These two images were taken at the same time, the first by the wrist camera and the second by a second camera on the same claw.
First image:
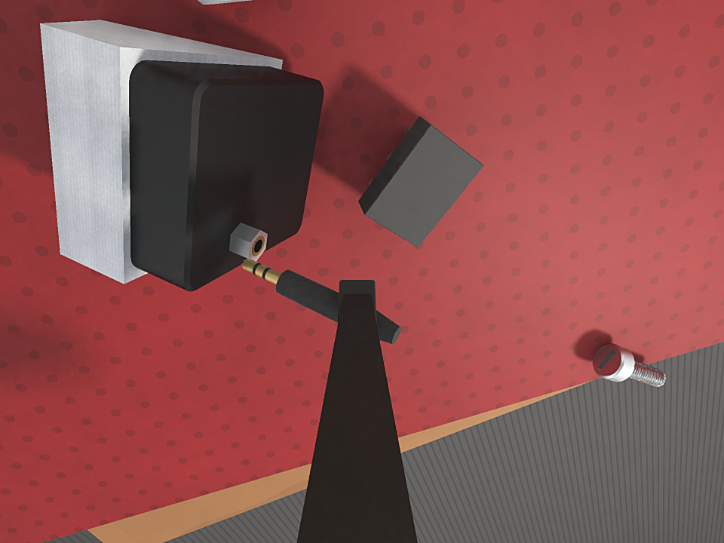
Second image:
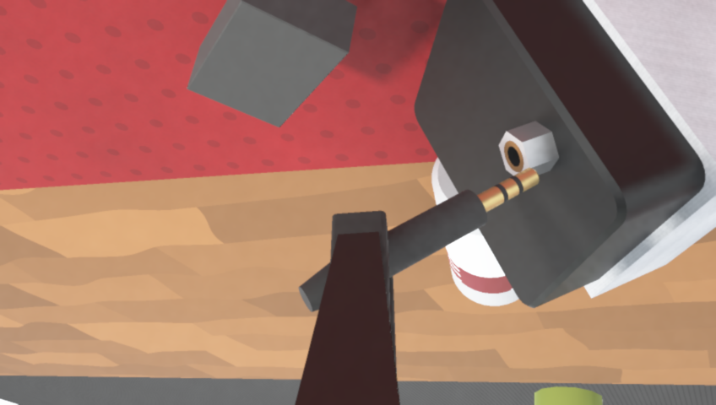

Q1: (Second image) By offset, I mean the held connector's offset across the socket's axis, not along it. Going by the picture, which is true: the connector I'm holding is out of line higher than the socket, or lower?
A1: lower

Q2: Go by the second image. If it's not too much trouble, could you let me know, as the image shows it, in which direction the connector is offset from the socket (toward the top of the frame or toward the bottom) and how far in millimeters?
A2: Toward the bottom of the frame, 4.7 mm

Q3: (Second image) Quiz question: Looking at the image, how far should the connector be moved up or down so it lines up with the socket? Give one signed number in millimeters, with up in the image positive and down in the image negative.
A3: +4.7 mm

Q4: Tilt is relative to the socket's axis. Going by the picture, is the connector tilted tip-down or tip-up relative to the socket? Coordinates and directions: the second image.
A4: tip-up

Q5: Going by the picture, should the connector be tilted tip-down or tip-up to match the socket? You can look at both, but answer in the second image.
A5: tip-down

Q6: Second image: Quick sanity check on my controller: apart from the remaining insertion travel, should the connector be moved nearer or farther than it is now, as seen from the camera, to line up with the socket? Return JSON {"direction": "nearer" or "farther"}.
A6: {"direction": "farther"}
